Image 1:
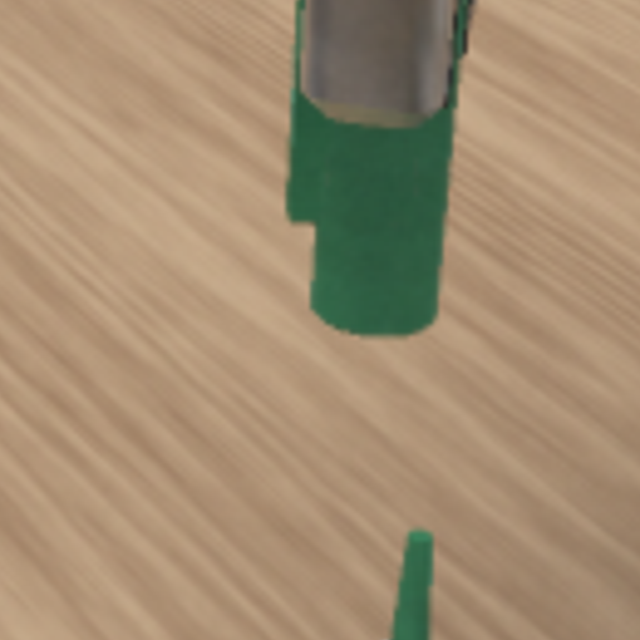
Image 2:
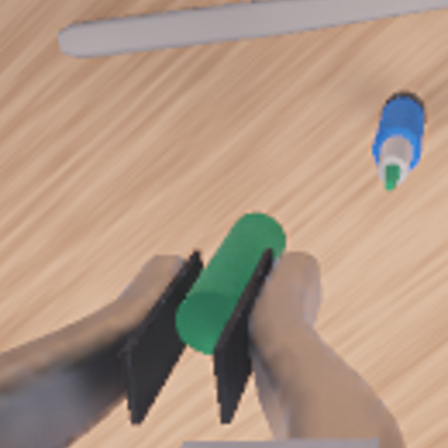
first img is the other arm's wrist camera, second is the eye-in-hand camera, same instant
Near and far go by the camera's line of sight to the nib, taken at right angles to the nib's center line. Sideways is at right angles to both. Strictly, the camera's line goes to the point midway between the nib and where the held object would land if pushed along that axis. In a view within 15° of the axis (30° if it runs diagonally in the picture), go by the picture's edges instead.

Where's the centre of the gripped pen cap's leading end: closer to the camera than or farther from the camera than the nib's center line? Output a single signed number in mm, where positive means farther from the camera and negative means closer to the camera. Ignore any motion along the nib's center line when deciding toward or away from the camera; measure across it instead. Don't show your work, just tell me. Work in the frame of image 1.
+23.7
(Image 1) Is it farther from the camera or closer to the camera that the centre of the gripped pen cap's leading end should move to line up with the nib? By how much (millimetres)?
Closer, 23.7 mm
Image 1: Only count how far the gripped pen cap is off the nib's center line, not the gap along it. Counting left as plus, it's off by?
5.0 mm
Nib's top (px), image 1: [420, 535]
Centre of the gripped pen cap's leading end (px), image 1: [373, 312]
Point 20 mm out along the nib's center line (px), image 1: [445, 273]
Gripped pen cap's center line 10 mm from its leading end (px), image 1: [383, 187]
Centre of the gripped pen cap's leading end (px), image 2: [258, 238]
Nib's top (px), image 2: [389, 186]
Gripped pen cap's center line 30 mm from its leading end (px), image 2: [220, 307]
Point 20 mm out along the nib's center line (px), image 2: [382, 221]
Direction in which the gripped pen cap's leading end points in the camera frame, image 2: [0.02, -0.36, 0.93]
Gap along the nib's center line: 6.5 mm
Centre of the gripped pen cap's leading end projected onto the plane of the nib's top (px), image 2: [265, 226]
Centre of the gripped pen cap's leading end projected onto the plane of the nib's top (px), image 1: [367, 389]
